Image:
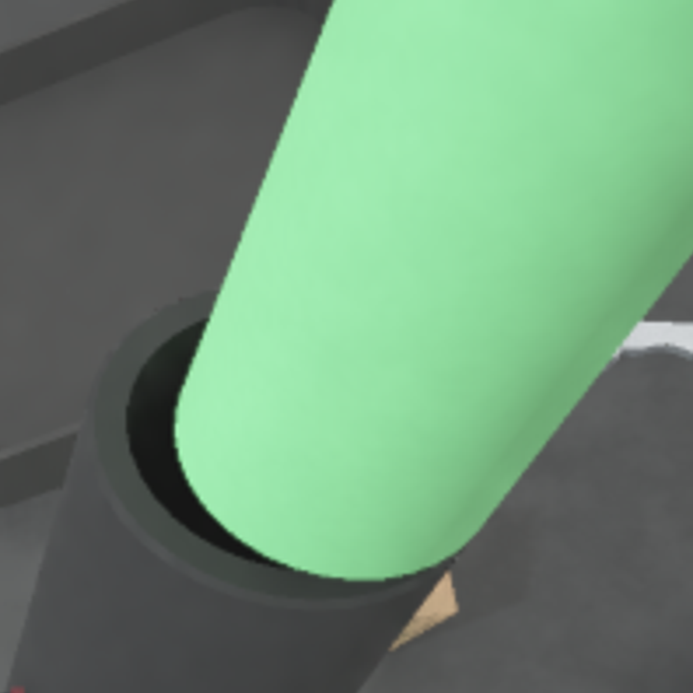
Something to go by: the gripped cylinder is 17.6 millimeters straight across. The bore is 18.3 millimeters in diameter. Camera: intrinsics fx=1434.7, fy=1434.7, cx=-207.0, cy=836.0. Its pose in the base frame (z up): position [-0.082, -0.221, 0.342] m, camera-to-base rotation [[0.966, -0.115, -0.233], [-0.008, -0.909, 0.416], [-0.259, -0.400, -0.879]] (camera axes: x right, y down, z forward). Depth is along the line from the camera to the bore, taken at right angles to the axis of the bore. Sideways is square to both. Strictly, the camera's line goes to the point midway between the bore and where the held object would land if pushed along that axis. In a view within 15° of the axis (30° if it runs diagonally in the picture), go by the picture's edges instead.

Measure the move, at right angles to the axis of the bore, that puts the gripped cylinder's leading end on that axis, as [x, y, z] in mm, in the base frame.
[-1.9, 1.6, 0.5]
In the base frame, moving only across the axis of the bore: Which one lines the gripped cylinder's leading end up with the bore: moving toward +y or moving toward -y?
+y
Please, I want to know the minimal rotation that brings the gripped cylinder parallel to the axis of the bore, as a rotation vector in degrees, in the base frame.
[-1, -1, 0]
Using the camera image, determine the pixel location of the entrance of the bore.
(289, 433)
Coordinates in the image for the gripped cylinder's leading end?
(330, 454)
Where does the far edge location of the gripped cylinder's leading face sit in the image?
(378, 357)
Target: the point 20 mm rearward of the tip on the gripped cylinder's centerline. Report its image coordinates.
(498, 155)
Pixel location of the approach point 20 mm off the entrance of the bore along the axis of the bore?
(438, 129)
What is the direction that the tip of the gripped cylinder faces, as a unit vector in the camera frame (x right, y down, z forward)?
[-0.01, 0.39, 0.92]
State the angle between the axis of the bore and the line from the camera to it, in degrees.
42.8 degrees
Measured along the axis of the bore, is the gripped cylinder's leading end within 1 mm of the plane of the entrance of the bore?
yes
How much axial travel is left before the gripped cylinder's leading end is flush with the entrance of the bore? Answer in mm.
0.3 mm
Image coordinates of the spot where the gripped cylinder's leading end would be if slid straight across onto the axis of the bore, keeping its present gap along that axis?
(290, 430)
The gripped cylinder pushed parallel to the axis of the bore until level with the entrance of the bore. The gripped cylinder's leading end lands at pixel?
(328, 457)
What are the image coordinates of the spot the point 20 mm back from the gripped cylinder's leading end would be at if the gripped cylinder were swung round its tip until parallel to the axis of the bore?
(493, 151)
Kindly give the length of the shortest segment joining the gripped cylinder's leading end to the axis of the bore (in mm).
2.5 mm
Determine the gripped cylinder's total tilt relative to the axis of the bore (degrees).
0.8 degrees
